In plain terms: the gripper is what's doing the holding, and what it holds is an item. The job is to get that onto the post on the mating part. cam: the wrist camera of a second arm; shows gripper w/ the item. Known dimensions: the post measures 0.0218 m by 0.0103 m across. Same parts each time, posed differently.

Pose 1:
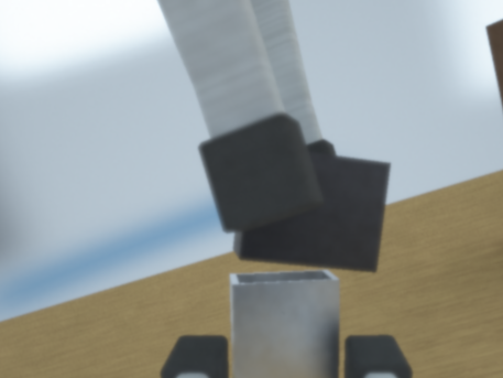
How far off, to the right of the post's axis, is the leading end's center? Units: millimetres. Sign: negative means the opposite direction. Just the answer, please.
4

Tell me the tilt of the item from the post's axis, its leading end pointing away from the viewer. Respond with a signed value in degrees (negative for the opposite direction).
-4

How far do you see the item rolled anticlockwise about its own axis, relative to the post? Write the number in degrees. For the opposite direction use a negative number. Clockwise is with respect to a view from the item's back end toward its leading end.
1

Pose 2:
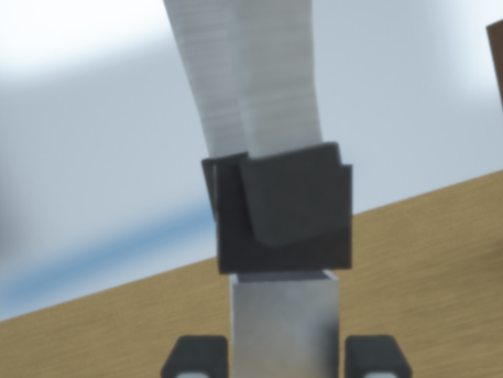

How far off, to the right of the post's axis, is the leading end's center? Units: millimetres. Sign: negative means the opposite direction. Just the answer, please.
0

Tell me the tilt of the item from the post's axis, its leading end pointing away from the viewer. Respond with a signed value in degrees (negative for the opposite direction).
0

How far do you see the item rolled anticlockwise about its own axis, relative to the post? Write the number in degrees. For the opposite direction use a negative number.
0
